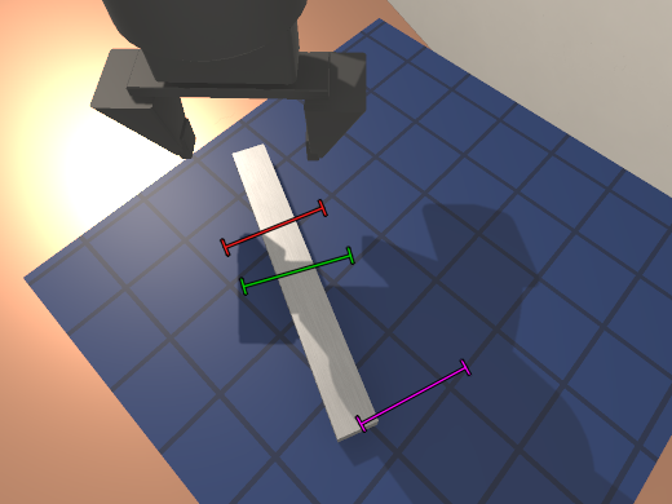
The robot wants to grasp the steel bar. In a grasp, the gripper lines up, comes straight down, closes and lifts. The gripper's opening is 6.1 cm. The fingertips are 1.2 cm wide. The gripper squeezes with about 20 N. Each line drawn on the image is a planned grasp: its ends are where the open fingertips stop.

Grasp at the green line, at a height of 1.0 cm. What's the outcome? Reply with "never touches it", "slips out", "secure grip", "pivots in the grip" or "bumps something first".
secure grip
